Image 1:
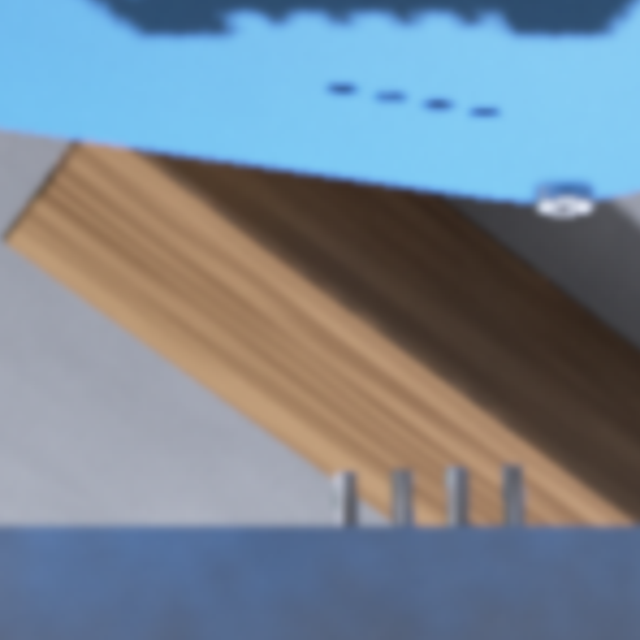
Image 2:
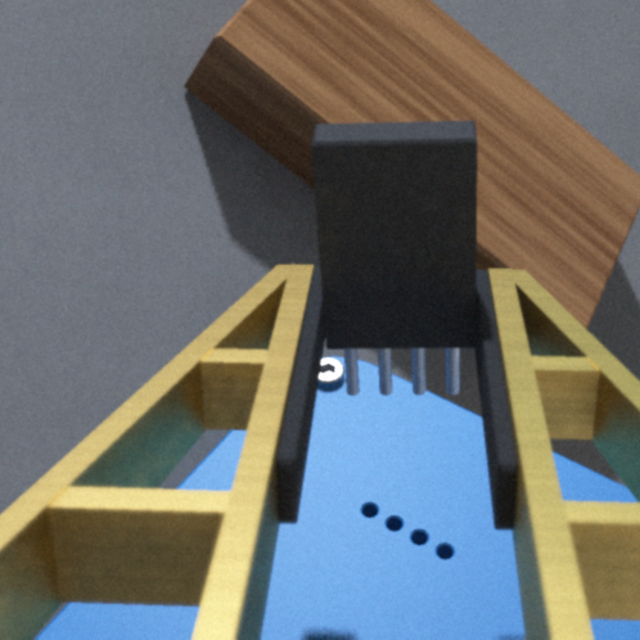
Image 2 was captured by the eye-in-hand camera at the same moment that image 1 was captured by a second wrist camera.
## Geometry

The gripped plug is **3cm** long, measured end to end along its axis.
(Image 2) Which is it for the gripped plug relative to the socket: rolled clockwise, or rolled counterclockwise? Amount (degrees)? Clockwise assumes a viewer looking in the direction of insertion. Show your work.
Across its leading end, its midline runs from (347, 391) to (458, 391)
Matched to the socket, that would run from (356, 374) to (450, 409)
So it's rolled about 31° counterclockwise
So: counterclockwise, 31 deg
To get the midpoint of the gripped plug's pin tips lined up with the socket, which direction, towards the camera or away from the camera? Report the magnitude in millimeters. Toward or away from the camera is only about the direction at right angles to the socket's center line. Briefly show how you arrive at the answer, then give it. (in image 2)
Image 2: leading end at (402, 391), socket at (406, 530)
Image 1: leading end at (429, 469), socket at (414, 101)
Let g be the gap along the axis, d the offset away from image 2's camera, and s the offset to the right in image 2
s ≈ -0.9 mm
In image 2 it looks 14.3 mm out along the axis: 0.56 g + 0.83 d + 0.01 s = 14.3
In image 1 it looks 22.9 mm out along the axis: 0.96 g + 0.27 d = 22.9
Solving: g = 23.5 mm, d = 1.4 mm
So: towards, 1.4 mm
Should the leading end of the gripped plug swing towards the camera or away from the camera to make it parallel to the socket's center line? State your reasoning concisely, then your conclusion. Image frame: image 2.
If it were straight, the gripped plug would be seen about 41° from end-on
It's seen about 52° from end-on
Its tail end leans 52 - 41 = 11° away from the camera, so its leading end points towards the camera
So: away
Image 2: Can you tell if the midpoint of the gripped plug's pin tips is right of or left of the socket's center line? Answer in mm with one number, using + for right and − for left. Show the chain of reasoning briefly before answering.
Leading end at (402, 391), socket at (406, 530)
Gap along the axis ≈ 23.4 mm
Pushed straight in, it lands at (399, 518)
Its miss has a component of 7.8 px left
Scale that way ≈ 8.38 px/mm
Offset = 7.8 / 8.38 = 0.9 mm
So: -0.9
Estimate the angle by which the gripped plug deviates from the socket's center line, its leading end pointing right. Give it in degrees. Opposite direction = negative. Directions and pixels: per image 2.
3
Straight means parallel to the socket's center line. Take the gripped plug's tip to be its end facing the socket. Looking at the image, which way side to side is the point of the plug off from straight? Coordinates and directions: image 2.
Right
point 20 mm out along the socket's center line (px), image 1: (414, 413)
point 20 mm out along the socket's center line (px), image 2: (410, 423)
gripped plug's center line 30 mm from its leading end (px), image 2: (394, 130)
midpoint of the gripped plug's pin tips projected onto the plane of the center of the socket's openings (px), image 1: (429, 108)
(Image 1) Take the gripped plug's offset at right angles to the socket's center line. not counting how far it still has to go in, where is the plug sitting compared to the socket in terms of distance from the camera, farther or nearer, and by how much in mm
farther, 1.6 mm
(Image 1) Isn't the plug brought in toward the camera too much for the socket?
No
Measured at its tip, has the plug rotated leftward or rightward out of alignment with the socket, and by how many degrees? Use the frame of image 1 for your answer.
Leftward, 3°
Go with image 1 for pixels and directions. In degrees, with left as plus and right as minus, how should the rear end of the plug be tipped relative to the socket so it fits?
+3°
